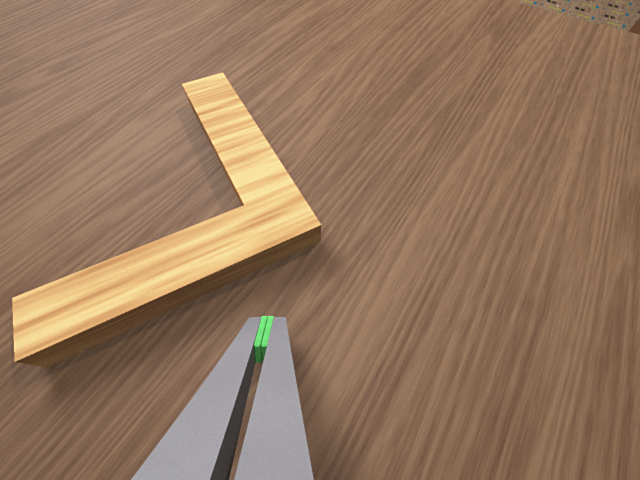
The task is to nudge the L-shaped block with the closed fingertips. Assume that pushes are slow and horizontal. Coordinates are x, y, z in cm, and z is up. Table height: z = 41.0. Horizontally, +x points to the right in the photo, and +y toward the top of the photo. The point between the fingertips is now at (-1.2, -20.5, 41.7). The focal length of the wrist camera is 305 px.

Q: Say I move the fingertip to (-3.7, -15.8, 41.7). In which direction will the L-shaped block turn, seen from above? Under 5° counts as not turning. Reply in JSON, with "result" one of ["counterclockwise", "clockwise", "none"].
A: {"result": "none"}

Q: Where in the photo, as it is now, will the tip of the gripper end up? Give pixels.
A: (227, 231)
